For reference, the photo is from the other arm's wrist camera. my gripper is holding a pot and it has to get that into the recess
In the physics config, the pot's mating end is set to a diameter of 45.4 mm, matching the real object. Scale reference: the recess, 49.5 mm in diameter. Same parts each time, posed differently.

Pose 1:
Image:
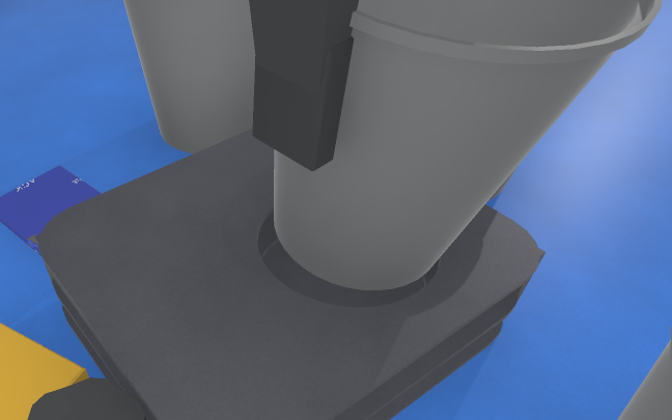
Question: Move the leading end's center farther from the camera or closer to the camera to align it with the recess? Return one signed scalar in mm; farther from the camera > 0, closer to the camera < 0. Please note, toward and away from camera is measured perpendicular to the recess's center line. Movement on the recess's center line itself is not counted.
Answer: -3
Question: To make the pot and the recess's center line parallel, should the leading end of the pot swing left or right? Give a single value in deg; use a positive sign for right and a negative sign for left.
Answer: 6
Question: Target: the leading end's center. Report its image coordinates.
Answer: (356, 224)
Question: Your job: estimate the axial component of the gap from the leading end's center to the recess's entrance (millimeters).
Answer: 3

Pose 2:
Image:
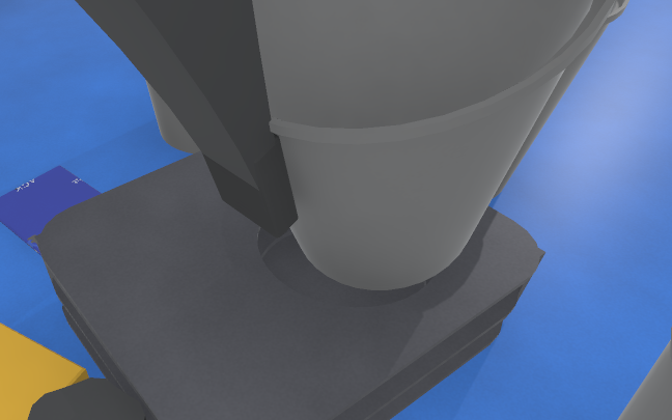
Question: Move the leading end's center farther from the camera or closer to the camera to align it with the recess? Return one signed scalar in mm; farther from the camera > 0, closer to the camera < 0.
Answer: -3
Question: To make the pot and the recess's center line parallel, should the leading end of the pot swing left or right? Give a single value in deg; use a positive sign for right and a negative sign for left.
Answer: -8
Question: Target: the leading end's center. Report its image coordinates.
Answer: (380, 214)
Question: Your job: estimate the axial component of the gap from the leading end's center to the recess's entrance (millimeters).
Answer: 8

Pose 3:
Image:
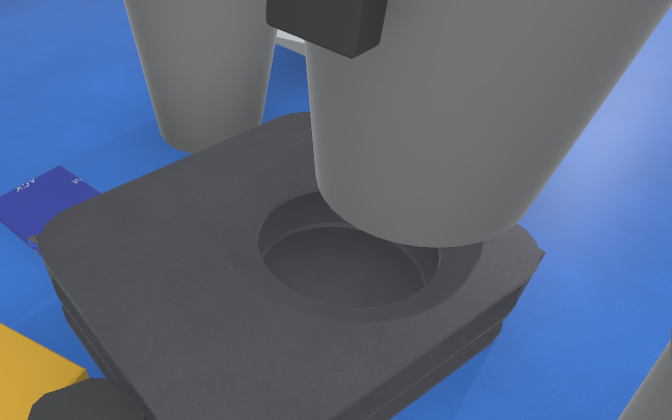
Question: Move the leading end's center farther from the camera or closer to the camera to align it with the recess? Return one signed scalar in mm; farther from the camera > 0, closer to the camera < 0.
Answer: 8
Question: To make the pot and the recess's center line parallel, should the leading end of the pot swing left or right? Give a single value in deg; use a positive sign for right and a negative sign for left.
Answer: -2
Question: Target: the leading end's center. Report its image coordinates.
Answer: (420, 174)
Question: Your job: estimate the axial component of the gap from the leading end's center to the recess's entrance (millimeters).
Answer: 30

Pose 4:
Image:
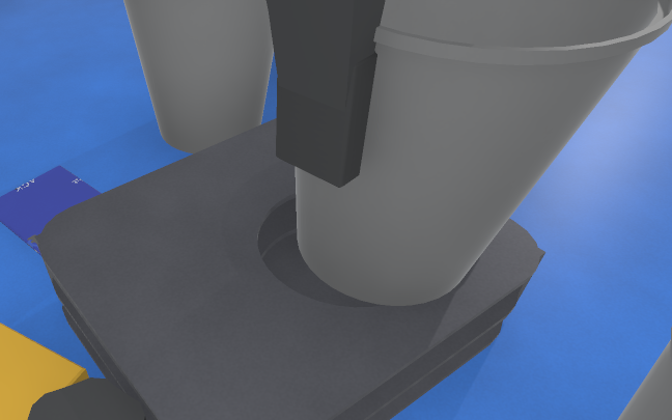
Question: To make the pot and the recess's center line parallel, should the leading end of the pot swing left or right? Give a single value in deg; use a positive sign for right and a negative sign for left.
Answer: 2
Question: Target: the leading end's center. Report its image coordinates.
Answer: (381, 241)
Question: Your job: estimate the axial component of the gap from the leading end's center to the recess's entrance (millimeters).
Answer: 1

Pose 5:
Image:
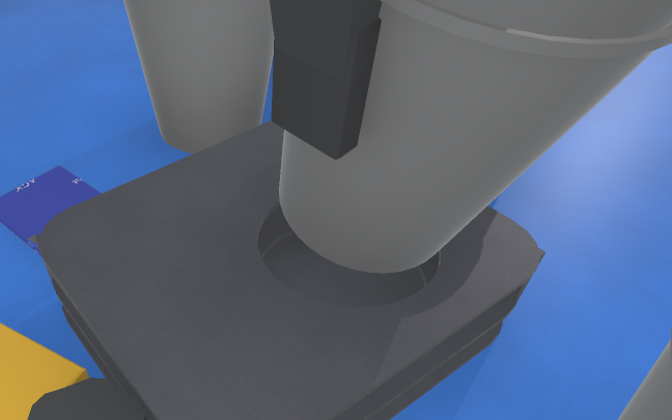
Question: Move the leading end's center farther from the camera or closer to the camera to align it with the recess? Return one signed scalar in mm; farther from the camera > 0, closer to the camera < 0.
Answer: -3
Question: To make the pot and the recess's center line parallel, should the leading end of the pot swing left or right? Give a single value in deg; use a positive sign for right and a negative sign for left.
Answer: 10
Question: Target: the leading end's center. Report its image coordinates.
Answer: (363, 201)
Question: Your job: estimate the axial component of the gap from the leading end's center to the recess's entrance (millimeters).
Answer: 11
